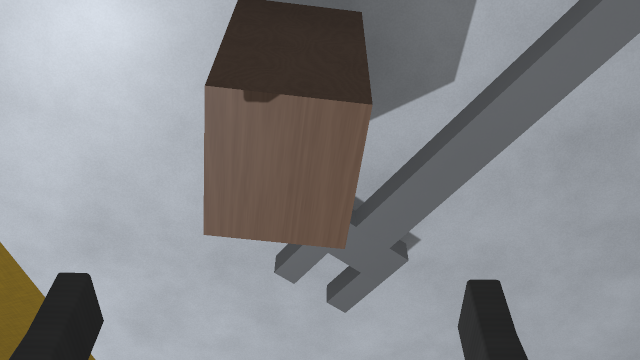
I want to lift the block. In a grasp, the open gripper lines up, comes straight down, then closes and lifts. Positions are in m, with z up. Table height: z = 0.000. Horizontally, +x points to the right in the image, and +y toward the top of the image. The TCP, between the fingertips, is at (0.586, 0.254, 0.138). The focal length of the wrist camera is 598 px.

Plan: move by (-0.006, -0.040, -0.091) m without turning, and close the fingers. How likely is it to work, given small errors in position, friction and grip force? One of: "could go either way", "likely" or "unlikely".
could go either way

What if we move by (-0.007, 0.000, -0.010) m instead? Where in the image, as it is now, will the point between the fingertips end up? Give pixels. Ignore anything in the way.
(252, 269)

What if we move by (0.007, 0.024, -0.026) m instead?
(311, 150)

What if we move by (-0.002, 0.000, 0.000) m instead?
(271, 300)
